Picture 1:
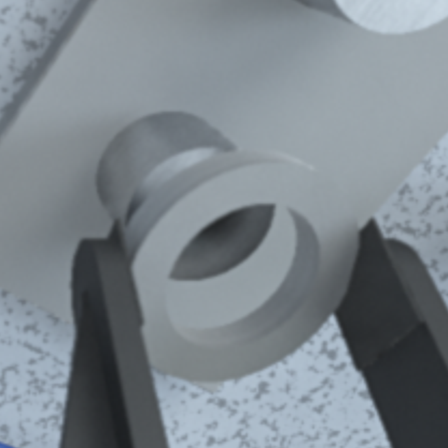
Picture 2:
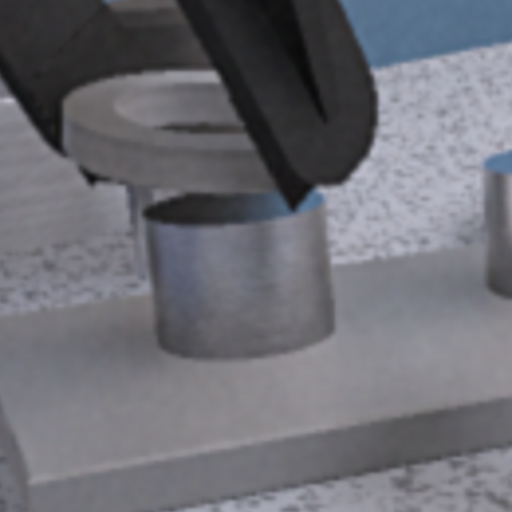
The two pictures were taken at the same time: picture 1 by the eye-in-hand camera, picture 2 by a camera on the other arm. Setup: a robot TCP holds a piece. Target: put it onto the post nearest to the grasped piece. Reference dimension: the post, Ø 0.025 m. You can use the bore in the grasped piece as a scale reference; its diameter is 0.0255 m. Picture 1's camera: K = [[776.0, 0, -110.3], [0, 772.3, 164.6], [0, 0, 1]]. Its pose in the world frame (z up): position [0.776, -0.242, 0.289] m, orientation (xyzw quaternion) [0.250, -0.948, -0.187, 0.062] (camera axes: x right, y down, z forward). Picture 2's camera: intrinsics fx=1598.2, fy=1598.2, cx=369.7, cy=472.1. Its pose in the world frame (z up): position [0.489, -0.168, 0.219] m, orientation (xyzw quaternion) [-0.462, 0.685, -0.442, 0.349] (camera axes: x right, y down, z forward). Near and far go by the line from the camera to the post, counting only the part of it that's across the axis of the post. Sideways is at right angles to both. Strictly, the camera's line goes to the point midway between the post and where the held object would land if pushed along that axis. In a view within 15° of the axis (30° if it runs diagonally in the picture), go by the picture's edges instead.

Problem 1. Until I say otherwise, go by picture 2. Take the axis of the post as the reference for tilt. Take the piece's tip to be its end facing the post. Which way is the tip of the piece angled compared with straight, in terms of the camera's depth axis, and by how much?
Away from the camera, 7°
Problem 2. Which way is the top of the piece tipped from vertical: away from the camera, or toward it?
toward
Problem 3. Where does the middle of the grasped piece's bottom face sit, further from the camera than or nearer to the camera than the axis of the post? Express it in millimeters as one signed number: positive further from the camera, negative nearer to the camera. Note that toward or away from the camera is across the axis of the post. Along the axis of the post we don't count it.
-3.2
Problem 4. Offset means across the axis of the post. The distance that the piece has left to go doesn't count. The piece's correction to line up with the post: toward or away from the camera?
Away
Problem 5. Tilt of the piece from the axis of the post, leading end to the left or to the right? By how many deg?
Left, 6°
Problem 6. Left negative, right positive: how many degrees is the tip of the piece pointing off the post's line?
-6°
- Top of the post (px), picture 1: [200, 216]
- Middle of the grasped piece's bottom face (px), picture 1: [222, 260]
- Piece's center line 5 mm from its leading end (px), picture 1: [241, 277]
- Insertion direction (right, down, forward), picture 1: [-0.02, -0.39, 0.92]
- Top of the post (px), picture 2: [234, 204]
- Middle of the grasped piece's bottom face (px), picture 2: [212, 149]
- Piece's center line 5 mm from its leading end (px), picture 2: [212, 111]
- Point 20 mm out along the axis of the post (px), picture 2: [218, 54]
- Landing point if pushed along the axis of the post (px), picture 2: [218, 211]
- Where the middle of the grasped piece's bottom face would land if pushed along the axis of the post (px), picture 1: [202, 236]
